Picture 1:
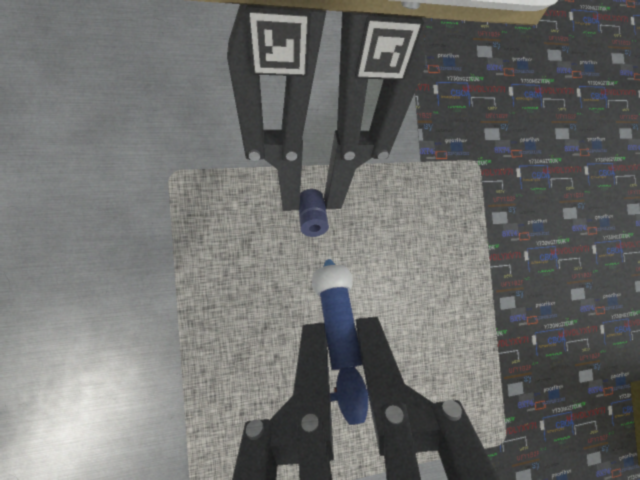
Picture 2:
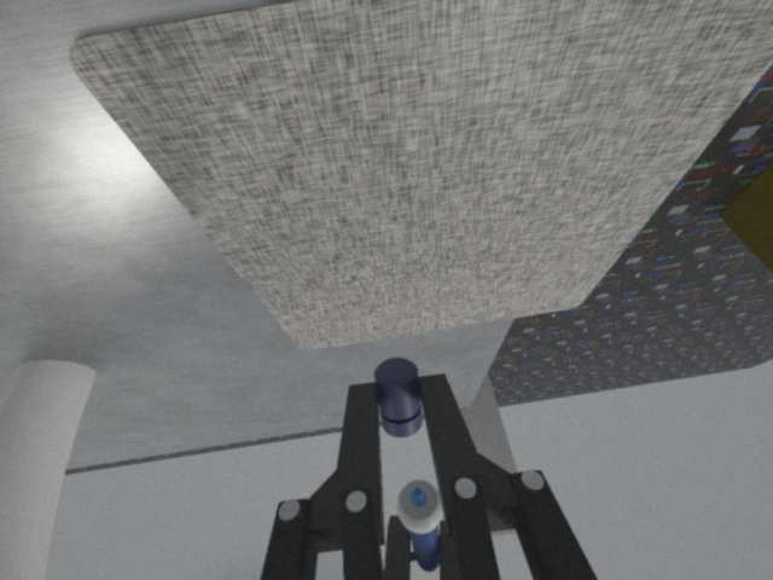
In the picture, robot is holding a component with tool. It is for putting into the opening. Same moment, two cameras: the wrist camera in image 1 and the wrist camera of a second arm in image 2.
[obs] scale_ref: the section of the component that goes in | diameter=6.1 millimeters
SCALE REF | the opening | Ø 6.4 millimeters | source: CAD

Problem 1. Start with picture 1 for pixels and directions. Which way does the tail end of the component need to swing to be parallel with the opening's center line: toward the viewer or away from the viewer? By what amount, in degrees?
8 degrees toward
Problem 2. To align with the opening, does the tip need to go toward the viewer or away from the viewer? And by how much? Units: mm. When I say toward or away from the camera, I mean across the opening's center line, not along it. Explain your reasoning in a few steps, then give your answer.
Picture 1: tip at (328, 260), opening at (314, 228)
Picture 2: tip at (417, 491), opening at (402, 421)
Let g be the gap along the axis, d the offset away from picture 1's camera, and s the offset to the right in picture 1
s ≈ 4.1 mm
In picture 1 it looks 15.1 mm out along the axis: 0.79 g + 0.61 d - 0.01 s = 15.1
In picture 2 it looks 24.9 mm out along the axis: 0.71 g - 0.69 d + 0.13 s = 24.9
Solving: g = 25.9 mm, d = -8.7 mm
So: 8.7 mm away
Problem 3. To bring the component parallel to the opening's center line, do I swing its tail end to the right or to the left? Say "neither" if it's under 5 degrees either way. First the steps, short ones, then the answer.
Tip at (328, 260)
50 mm back along its center line: (350, 383)
If it were straight, that would be at (348, 382)
The difference has a component of 1.3 px to the right
At about 2.78 px/mm, that's 1.3 / 2.78 = 0.5 mm
Its tail end leans asin(0.5 / 50) = 1° that way, so its tip points to the left
So: neither
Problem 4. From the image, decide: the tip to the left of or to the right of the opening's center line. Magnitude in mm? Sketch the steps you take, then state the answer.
Tip at (328, 260), opening at (314, 228)
Gap along the axis ≈ 25.9 mm
Pushed straight in, it lands at (321, 216)
Its miss has a component of 8.0 px to the right
Scale that way ≈ 1.93 px/mm
Offset = 8.0 / 1.93 = 4.1 mm
So: 4.1 mm right
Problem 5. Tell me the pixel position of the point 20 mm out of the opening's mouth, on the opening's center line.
(319, 260)
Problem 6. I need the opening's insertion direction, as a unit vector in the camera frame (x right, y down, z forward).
[-0.12, -0.81, 0.58]
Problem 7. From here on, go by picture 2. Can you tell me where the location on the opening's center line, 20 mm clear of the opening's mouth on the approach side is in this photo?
(406, 460)
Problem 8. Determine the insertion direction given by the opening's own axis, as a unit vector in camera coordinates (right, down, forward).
[-0.11, -0.91, -0.39]
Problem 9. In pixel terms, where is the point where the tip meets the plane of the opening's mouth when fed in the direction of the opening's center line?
(411, 440)
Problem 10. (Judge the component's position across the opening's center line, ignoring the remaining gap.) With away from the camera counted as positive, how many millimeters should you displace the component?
9.1 mm
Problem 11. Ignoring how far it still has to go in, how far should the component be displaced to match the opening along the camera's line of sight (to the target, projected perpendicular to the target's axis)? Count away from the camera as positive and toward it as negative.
+9.1 mm
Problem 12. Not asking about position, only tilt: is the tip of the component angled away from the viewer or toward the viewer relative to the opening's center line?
toward
